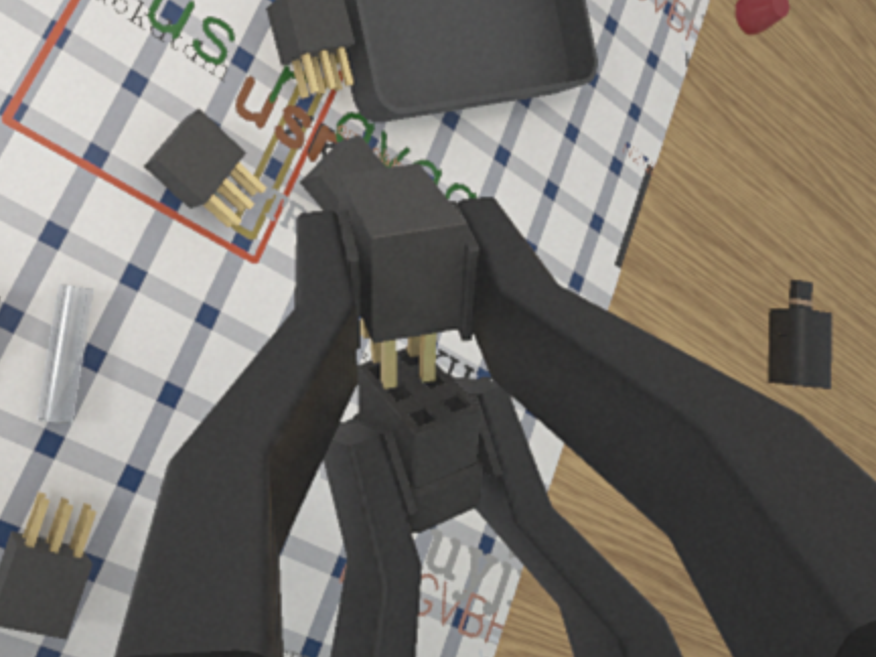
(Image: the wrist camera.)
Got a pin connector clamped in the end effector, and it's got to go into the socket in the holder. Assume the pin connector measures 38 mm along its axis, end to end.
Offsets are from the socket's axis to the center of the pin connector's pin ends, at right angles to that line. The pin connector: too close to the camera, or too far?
Too far
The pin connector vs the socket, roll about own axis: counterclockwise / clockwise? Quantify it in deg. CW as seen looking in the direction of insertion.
clockwise, 15°
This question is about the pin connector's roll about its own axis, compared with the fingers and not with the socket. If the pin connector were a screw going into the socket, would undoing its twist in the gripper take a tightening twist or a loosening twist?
It would take a tightening twist of 8 degrees.
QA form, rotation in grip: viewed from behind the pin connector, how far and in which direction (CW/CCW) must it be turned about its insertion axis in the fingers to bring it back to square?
8° CW
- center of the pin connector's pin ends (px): (395, 355)
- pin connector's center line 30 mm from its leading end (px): (397, 235)
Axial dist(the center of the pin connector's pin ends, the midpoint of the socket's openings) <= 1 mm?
no
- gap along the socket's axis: 6.6 mm
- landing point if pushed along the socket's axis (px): (395, 378)
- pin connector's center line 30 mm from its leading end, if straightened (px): (397, 235)
